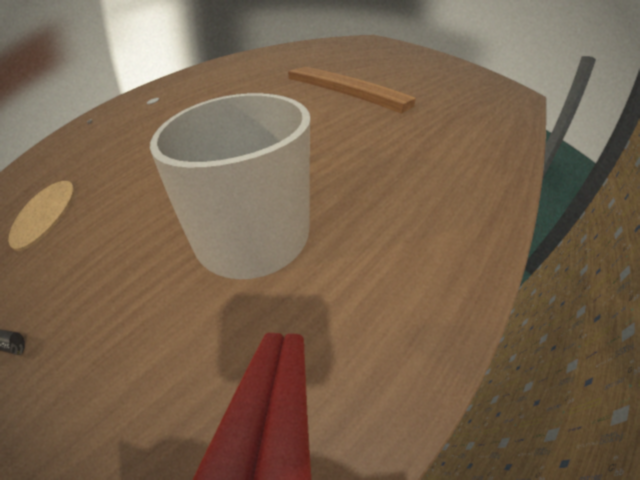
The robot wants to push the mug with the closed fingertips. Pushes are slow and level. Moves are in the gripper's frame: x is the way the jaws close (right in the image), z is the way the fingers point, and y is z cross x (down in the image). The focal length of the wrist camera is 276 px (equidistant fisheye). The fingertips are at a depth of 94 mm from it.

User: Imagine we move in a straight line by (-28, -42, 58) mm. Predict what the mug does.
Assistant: It slides along with almost no turn.

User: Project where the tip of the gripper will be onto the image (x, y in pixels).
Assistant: (243, 203)

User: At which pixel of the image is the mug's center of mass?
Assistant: (239, 184)
